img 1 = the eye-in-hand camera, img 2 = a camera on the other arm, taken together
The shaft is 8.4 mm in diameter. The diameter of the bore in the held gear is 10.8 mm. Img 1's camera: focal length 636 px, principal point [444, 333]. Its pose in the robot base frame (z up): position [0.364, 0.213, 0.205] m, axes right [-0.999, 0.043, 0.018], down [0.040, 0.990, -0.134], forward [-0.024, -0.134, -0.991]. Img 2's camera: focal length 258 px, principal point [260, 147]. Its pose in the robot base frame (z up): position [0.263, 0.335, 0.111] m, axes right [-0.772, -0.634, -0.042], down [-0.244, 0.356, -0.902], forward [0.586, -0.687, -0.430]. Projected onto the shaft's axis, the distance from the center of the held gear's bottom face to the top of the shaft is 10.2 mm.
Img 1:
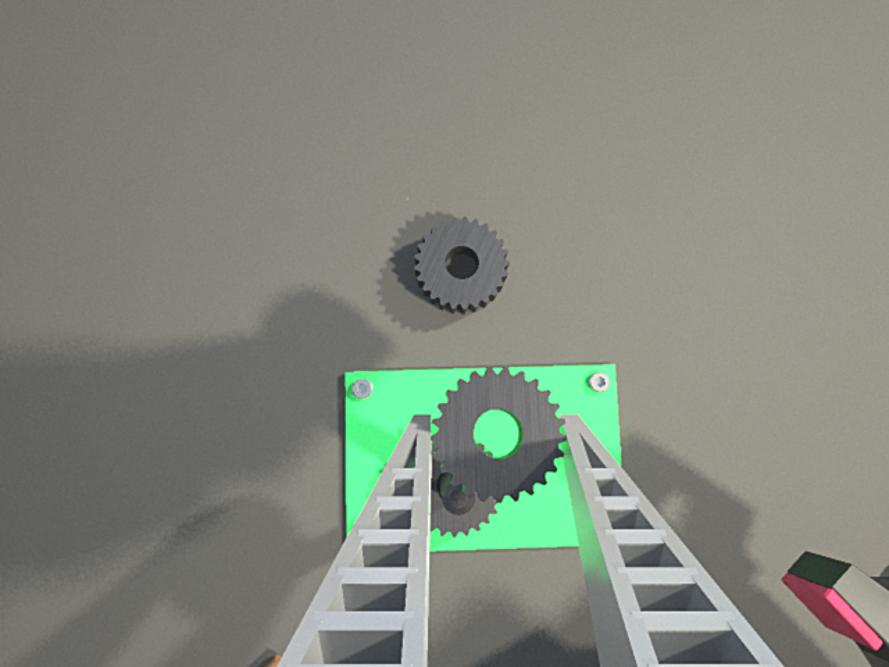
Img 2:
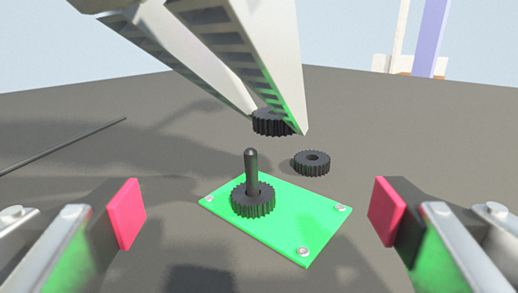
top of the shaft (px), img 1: [458, 498]
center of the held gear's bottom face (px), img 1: [495, 433]
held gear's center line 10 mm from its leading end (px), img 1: [498, 433]
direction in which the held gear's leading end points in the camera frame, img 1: [0.00, 0.14, 0.99]
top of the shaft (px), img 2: [250, 148]
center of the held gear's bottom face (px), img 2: [277, 128]
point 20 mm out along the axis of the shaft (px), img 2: [248, 117]
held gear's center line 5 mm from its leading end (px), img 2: [277, 120]
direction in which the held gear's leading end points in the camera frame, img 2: [0.05, 0.91, 0.41]
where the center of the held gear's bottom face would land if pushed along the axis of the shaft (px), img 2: [277, 143]
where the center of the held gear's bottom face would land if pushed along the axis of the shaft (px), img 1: [491, 432]
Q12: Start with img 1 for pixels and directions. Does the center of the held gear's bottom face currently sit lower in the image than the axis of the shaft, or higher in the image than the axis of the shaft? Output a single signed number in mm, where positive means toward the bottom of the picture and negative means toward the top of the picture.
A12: -16.2
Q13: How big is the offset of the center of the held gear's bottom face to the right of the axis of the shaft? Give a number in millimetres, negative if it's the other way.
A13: 8.2
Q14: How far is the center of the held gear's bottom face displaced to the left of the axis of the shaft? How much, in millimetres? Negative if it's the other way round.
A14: -8.2
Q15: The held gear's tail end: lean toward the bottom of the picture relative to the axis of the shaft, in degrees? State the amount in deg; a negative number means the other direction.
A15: -1
